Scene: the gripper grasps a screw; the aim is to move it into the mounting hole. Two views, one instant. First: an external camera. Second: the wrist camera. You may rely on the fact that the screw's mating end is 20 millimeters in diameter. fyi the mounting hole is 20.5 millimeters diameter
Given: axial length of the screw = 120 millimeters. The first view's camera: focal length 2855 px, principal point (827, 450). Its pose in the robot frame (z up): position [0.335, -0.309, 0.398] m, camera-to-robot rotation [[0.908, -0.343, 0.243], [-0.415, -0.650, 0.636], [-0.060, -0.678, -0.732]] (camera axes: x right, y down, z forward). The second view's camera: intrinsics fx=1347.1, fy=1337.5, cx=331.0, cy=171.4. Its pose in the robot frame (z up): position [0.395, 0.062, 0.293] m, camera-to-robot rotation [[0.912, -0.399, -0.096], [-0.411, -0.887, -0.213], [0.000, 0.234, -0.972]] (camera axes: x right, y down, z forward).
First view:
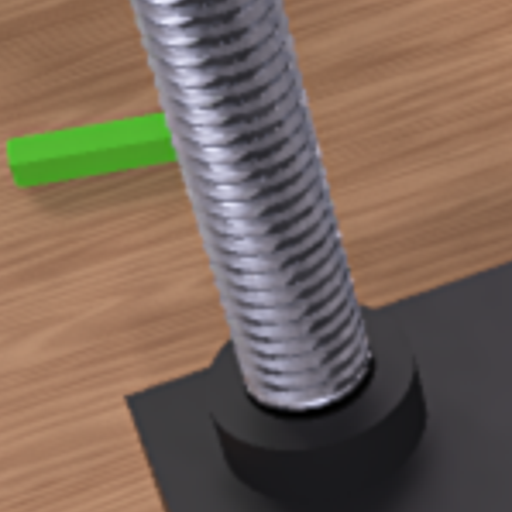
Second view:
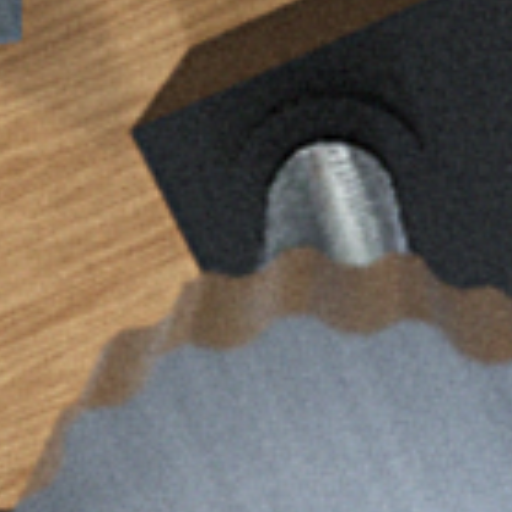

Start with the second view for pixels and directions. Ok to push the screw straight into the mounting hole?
Yes. It's lined up and straight, so slide it straight in.
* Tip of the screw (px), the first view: (307, 366)
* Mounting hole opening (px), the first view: (309, 373)
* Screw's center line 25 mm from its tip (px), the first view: (275, 248)
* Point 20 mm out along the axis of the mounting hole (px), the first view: (283, 279)
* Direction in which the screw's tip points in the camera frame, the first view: [0.06, 0.68, 0.73]
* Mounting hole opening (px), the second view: (332, 199)
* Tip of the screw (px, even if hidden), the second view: (332, 202)
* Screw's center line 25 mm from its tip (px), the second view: (332, 248)
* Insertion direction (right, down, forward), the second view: [0.00, -0.23, 0.97]
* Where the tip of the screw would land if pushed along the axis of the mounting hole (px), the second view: (332, 199)
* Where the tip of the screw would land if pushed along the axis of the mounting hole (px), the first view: (309, 373)
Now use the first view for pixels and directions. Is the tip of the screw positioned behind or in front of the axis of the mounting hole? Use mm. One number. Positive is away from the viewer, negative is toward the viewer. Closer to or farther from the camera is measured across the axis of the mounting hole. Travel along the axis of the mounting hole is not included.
-0.1
